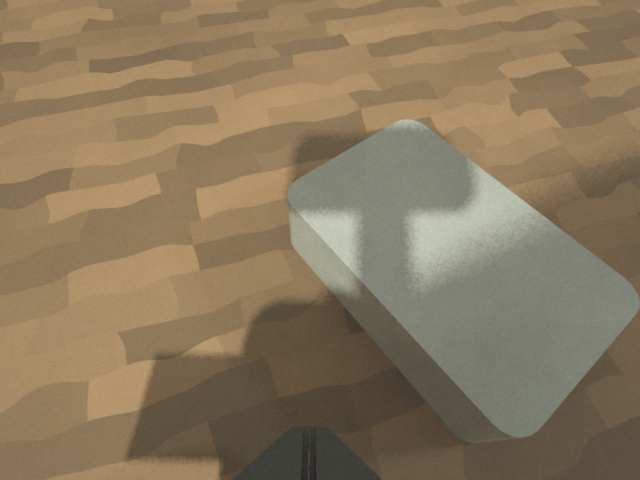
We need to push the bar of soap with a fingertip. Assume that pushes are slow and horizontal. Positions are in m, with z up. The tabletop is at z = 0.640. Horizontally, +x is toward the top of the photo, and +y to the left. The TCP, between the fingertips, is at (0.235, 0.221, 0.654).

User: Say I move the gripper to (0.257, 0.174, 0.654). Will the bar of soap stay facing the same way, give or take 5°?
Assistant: No

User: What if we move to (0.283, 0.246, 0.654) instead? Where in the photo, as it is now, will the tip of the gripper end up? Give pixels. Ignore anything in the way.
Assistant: (227, 261)
